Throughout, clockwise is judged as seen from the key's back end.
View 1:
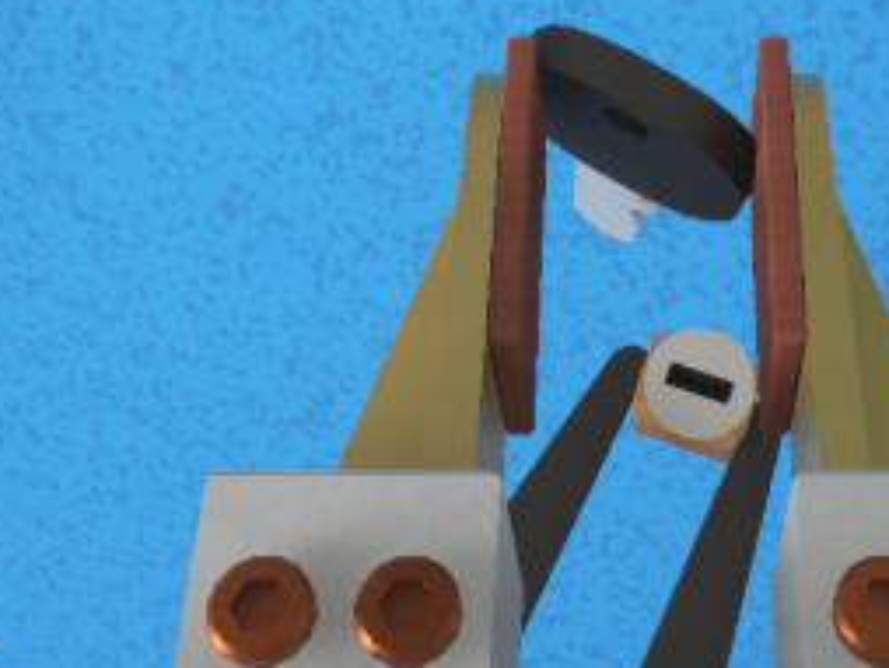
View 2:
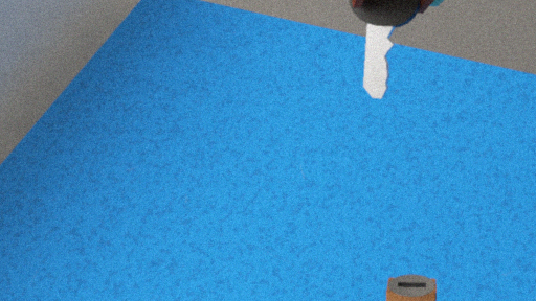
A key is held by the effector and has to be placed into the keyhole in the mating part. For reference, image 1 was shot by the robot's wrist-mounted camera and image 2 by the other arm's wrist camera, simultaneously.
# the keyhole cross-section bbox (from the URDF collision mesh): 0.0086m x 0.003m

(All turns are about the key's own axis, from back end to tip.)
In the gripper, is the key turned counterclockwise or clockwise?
Clockwise
